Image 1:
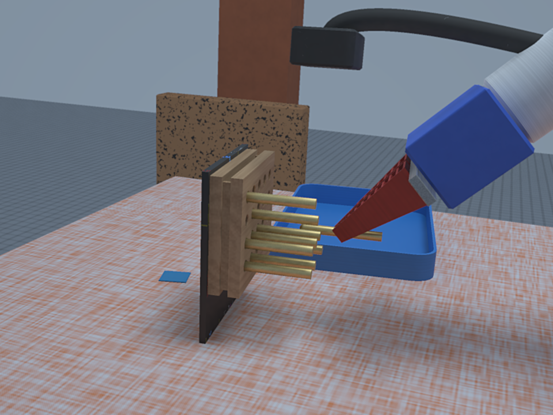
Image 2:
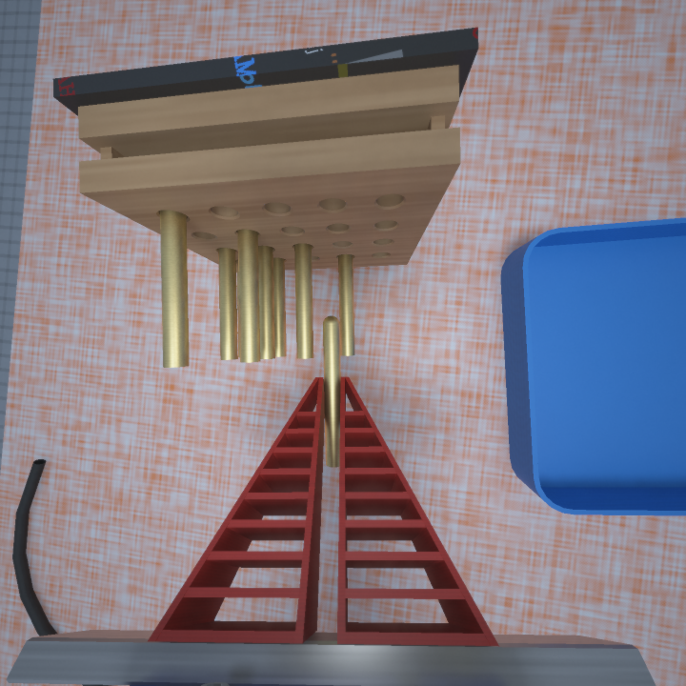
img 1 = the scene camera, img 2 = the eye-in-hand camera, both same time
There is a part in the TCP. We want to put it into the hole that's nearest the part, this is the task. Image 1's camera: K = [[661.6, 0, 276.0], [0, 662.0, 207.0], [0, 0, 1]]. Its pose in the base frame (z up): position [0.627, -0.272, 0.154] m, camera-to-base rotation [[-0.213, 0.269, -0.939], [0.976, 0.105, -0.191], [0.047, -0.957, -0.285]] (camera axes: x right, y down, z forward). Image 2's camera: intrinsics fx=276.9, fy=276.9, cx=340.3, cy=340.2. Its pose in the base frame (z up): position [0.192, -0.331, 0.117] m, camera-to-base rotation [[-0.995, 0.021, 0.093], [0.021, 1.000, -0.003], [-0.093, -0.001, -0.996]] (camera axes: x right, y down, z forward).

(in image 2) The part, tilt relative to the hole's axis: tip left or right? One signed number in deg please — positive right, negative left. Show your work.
Tip at (331, 315)
50 mm back along its center line: (333, 448)
If it were straight, that would be at (333, 448)
The difference has a component of 0.0 px right
At about 2.65 px/mm, that's 0.0 / 2.65 = 0.0 mm
Its back end leans asin(0.0 / 50) = 0° that way
=> 0
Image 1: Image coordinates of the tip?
(299, 227)
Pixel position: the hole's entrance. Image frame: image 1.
(262, 222)
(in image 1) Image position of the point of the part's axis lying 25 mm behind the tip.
(336, 231)
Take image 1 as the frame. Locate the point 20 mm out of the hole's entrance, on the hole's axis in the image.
(291, 225)
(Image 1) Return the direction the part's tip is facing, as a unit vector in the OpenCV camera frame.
[-0.98, -0.10, 0.19]
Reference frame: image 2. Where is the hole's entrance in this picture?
(342, 245)
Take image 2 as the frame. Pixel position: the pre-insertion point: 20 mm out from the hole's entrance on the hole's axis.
(343, 297)
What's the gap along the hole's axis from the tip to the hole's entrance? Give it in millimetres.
26.8 mm
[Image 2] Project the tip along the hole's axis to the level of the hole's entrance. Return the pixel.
(329, 244)
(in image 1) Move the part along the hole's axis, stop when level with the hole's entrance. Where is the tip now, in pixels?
(261, 223)
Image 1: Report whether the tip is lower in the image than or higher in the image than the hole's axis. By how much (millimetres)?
0.7 mm lower
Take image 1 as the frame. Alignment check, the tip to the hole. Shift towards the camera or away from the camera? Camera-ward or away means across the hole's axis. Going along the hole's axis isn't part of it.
Away
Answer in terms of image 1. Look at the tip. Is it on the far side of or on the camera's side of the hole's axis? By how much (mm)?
4.8 mm to the camera's side
